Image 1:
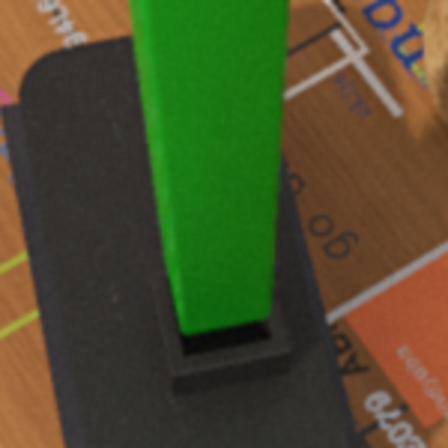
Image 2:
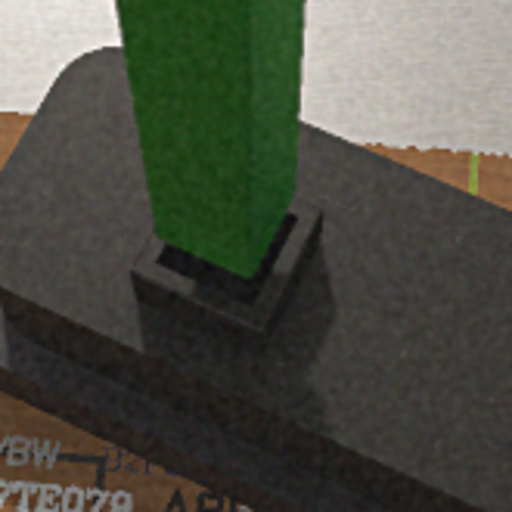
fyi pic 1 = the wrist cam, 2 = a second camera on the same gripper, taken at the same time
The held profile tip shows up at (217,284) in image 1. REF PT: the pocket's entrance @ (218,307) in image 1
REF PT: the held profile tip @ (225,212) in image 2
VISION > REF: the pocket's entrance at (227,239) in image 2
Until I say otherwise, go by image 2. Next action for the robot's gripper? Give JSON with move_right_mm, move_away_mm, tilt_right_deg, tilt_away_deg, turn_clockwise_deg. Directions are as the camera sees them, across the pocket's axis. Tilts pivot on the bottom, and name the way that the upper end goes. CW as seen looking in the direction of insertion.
{"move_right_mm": 0.0, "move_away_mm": 0.0, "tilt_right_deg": 0, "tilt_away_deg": 0, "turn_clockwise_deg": 0}
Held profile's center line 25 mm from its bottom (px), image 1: (214,205)
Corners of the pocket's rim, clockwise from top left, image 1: (165,276), (252,258), (273,339), (183,357)
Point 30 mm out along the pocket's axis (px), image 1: (214,218)
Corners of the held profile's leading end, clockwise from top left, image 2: (201,146), (298,189), (250,280), (152,235)
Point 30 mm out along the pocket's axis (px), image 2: (221,132)
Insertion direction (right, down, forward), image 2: [0.00, 0.25, 0.97]
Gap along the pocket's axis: 8.7 mm
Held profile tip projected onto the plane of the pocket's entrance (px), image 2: (227,239)
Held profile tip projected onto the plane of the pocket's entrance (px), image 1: (218,307)
